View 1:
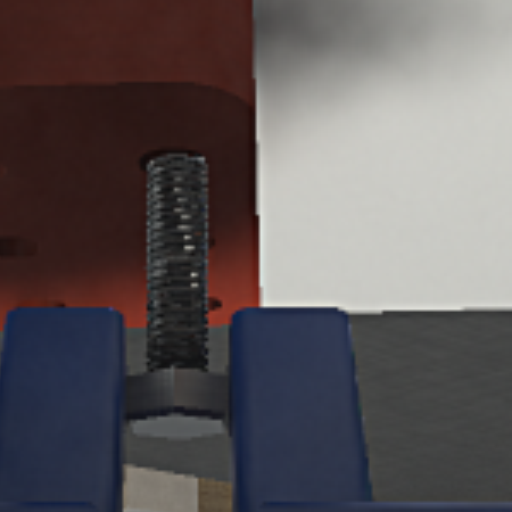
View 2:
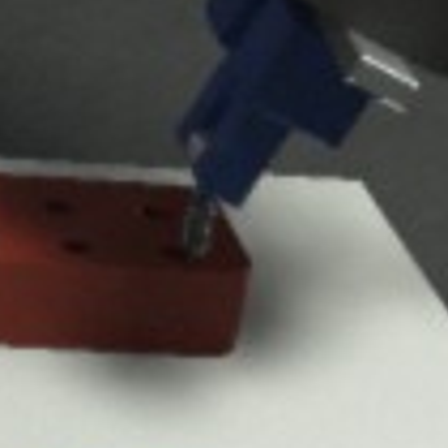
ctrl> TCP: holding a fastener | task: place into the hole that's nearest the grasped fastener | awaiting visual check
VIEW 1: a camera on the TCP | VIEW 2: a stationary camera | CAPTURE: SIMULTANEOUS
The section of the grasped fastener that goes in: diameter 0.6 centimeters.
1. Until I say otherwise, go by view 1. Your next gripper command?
Move the fastener 4.0 mm further from the camera. Then push it straight in.
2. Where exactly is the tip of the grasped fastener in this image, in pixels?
(177, 164)
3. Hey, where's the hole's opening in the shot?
(172, 163)
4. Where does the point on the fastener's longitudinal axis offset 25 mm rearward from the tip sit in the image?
(177, 416)
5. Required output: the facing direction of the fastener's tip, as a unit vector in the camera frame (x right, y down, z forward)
[0.00, -0.91, 0.41]
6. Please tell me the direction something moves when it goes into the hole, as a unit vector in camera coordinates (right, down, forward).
[0.00, -0.91, 0.41]
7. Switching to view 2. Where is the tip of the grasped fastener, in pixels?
(194, 247)
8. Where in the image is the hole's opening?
(175, 253)
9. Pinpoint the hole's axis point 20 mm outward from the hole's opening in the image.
(190, 169)
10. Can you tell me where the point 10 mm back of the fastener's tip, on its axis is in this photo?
(202, 205)
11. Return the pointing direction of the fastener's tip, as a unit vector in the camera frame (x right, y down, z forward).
[-0.13, 0.88, 0.46]
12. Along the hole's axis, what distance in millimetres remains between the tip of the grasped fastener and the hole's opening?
2.1 mm
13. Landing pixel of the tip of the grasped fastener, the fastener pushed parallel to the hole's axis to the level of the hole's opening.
(193, 255)
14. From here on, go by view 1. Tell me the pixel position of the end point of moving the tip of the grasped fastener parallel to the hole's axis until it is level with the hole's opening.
(177, 145)
